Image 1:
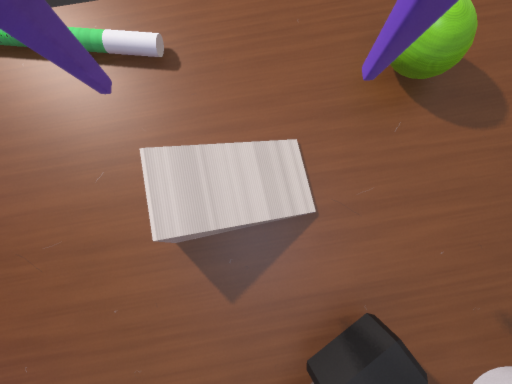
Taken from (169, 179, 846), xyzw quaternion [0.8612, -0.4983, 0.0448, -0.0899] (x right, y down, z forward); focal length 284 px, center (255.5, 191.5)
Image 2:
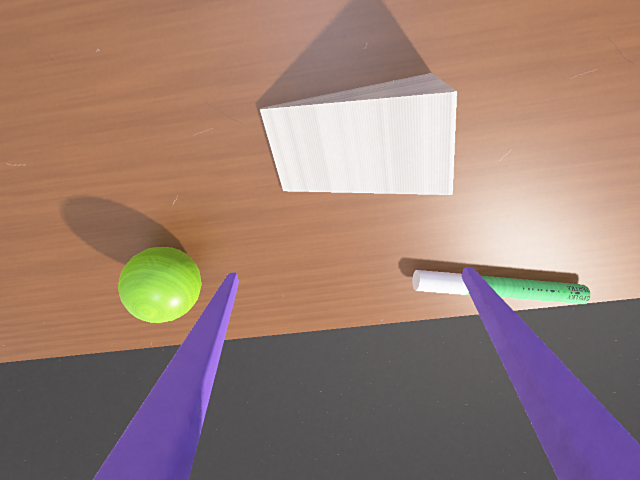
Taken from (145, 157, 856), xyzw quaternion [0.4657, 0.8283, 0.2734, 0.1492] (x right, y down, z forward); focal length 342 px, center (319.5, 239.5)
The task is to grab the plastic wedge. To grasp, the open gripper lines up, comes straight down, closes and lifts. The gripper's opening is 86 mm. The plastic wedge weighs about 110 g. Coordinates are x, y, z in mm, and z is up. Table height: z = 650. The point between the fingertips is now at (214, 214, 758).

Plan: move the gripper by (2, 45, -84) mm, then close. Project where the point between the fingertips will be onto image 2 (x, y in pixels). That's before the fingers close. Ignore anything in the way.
(396, 214)

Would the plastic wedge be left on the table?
Yes

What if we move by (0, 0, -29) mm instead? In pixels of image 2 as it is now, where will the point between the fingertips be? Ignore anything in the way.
(344, 230)

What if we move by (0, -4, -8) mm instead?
(339, 256)

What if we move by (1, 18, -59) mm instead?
(368, 214)

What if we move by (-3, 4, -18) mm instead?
(358, 246)

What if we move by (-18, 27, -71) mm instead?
(398, 185)

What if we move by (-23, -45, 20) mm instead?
(263, 204)

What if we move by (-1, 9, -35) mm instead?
(361, 230)

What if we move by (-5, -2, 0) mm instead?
(353, 265)
